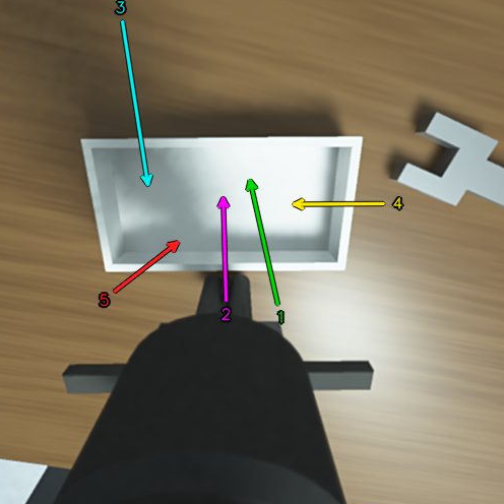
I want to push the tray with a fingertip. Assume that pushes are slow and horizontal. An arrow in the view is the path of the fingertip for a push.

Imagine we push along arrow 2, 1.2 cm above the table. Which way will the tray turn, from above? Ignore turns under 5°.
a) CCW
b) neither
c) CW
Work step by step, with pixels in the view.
The push goes from (226, 300) to (223, 198).
In the view, it goes mostly up.
The center of mass is at (224, 204).
The push's line passes through the center of mass.
Pushing up, through the center of mass, slides it with almost no turn.
Answer: b
